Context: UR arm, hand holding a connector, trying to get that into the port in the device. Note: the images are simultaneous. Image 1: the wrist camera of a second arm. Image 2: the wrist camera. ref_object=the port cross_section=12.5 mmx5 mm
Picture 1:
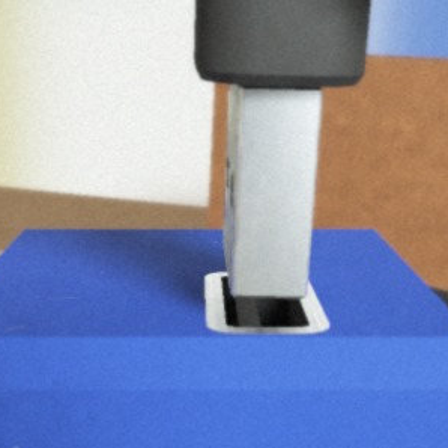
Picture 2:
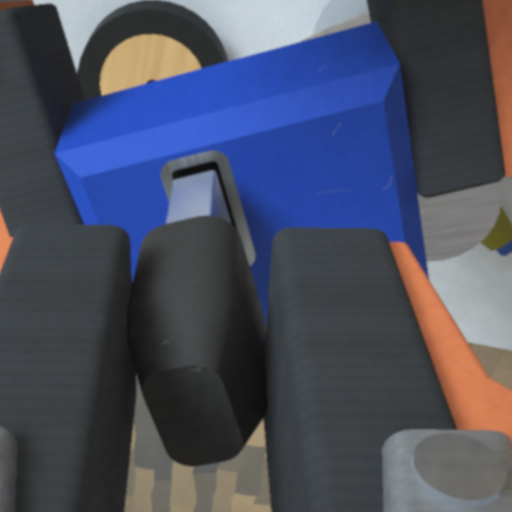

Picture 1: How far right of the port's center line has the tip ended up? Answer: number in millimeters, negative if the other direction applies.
-0.1
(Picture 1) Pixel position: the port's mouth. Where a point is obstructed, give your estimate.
[261, 299]
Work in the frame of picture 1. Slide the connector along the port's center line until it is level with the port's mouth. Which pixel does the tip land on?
[260, 299]
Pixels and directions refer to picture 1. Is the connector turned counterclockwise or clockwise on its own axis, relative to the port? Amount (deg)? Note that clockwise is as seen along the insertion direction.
1 degree counterclockwise
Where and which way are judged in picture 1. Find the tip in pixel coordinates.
[261, 270]
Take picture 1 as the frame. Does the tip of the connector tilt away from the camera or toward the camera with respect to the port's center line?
away
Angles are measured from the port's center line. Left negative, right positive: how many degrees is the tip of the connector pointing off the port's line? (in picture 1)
-2°
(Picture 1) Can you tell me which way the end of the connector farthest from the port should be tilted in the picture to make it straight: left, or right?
Left
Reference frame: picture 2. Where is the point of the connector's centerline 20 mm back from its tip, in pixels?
[200, 337]
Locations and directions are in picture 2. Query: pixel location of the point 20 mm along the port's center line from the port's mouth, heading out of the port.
[209, 331]
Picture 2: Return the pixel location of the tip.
[209, 225]
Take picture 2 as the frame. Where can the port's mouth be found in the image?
[209, 216]
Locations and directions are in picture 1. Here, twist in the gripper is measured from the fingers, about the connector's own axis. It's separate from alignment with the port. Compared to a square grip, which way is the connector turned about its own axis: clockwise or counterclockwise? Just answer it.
counterclockwise
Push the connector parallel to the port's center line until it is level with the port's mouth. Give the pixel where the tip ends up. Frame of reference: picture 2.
[210, 215]
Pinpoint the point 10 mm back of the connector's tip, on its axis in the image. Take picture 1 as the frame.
[270, 110]
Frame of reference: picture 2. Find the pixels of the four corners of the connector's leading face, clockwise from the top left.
[172, 179], [215, 168], [245, 267], [205, 276]
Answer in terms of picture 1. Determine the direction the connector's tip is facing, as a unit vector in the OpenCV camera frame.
[-0.03, 0.93, 0.37]
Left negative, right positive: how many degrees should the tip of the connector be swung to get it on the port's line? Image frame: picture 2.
-2°
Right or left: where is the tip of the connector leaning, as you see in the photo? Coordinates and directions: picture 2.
right
